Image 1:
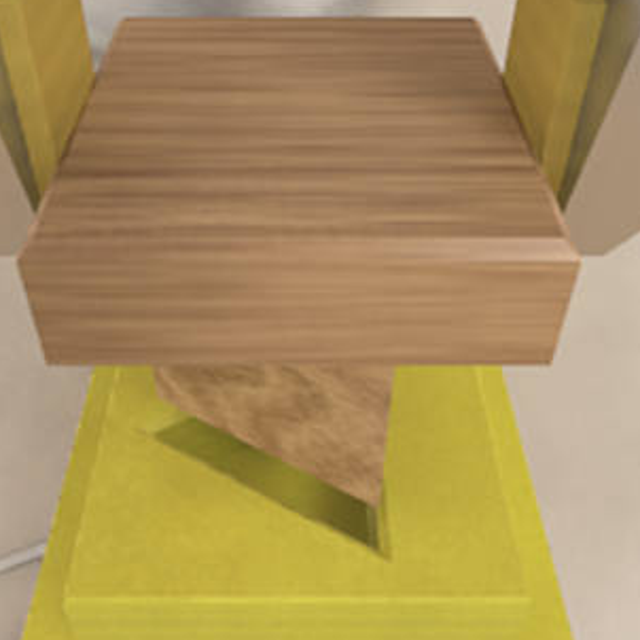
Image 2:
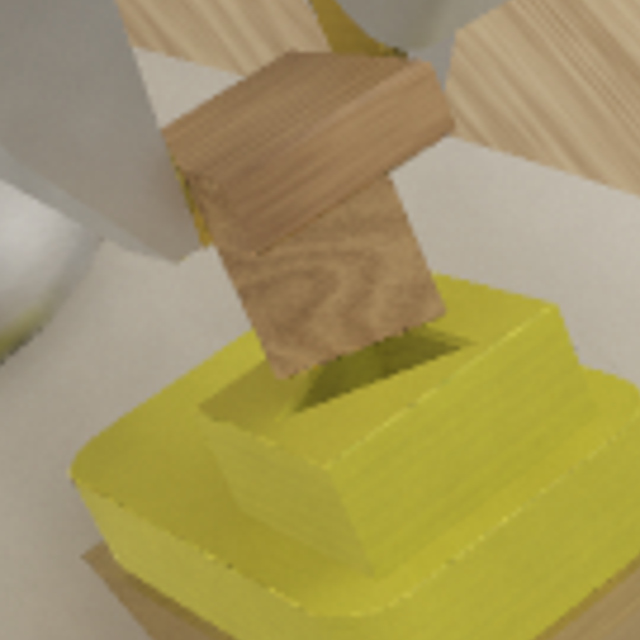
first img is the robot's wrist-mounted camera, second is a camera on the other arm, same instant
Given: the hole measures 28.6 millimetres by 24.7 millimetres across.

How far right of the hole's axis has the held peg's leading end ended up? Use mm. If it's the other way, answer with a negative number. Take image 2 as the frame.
0.2
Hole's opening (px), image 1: (297, 428)
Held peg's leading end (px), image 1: (298, 401)
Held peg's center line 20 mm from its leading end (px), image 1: (298, 263)
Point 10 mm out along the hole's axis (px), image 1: (296, 368)
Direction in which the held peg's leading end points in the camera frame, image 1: [0.00, 0.78, 0.62]
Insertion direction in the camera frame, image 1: [0.00, 0.78, 0.62]
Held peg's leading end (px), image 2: (358, 328)
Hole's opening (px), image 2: (368, 355)
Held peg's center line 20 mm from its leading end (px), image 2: (306, 212)
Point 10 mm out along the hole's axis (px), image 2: (343, 299)
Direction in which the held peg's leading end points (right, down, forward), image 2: [0.41, 0.74, 0.52]
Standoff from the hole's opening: 4.7 mm
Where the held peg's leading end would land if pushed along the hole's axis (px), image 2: (370, 355)
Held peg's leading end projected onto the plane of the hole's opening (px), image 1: (298, 428)
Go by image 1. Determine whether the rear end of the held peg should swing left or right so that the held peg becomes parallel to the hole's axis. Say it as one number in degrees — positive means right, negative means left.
0
